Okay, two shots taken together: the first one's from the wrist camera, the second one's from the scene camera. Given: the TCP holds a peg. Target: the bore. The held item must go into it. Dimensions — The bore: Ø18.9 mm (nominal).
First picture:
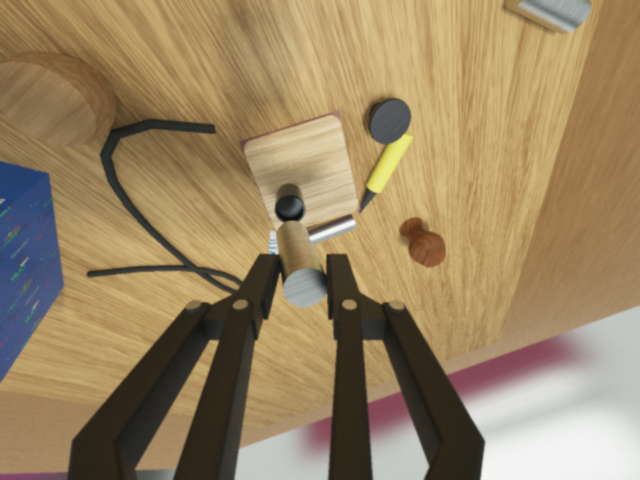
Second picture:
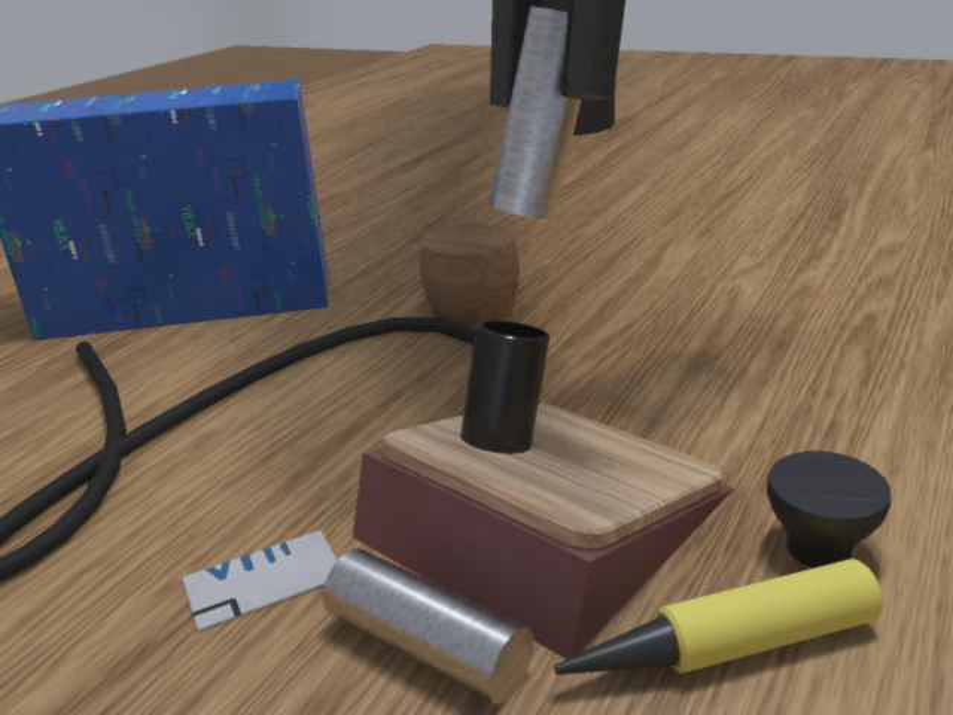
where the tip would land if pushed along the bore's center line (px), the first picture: [290, 215]
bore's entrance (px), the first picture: [290, 210]
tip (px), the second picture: [521, 210]
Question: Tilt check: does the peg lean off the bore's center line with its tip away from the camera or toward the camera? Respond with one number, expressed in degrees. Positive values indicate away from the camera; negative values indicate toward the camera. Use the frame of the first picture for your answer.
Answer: 1
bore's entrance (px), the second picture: [513, 329]
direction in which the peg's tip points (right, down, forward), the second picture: [-0.20, 0.93, 0.30]
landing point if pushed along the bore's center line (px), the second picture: [502, 329]
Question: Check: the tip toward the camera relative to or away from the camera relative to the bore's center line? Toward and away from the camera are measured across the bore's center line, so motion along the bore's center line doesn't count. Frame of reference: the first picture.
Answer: away
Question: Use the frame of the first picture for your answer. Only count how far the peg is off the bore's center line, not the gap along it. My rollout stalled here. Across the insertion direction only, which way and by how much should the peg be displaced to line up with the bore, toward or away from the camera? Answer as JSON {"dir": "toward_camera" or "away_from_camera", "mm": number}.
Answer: {"dir": "toward_camera", "mm": 3.9}
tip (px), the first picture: [291, 235]
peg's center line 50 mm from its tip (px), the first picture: [305, 285]
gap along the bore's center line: 34.2 mm
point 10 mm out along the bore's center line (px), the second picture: [519, 295]
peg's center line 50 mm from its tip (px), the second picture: [562, 23]
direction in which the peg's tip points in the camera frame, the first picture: [-0.21, -0.41, 0.89]
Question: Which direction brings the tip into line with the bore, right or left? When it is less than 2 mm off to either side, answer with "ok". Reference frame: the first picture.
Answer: ok
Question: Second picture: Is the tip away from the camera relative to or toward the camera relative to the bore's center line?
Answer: toward
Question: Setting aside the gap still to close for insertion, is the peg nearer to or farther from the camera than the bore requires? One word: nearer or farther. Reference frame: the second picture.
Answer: nearer
